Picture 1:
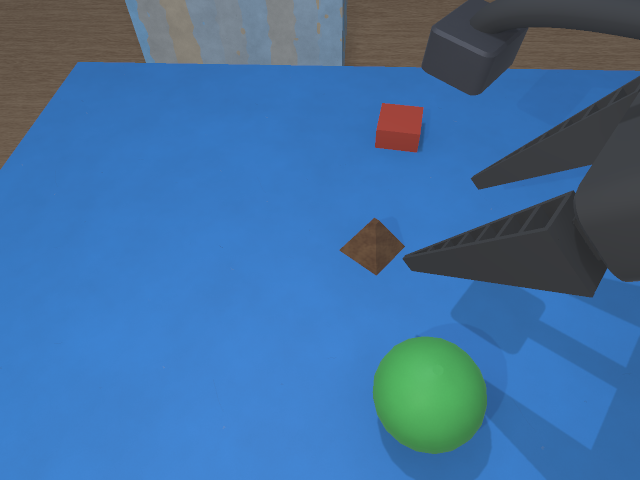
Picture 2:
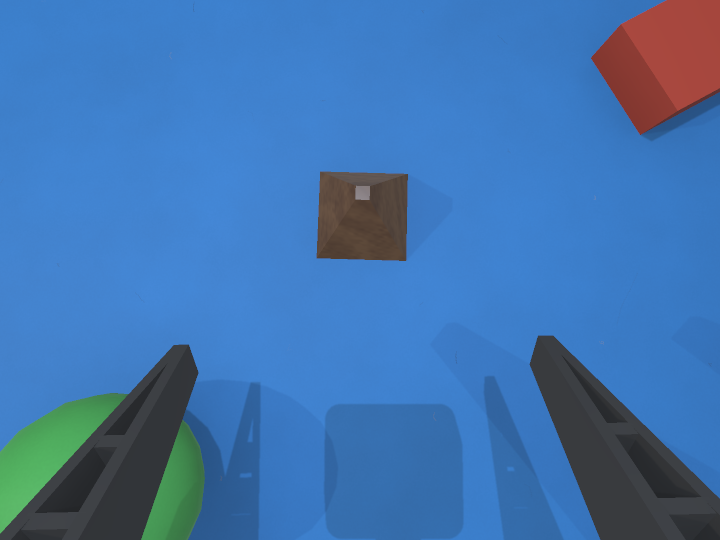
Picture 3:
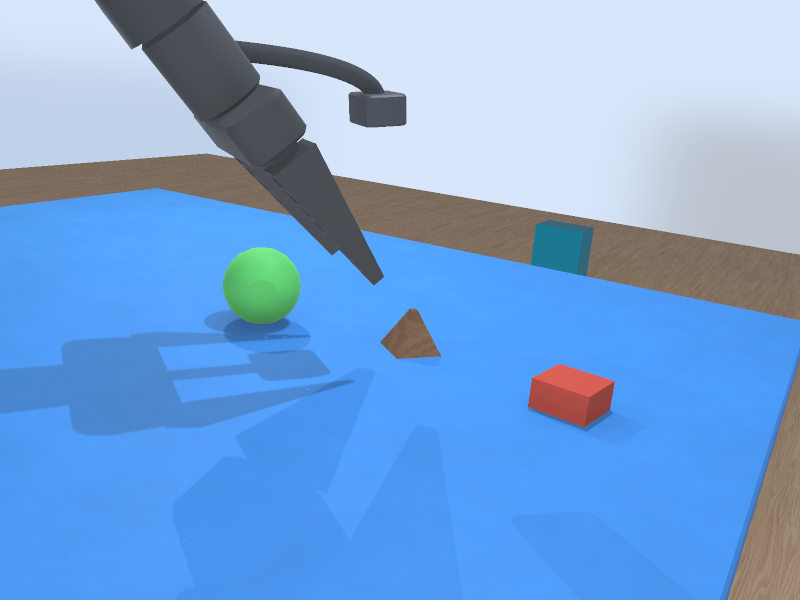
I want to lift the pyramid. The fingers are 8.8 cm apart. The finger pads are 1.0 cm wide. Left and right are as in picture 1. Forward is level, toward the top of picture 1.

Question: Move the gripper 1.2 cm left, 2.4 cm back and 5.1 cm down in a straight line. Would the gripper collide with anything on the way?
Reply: Yes
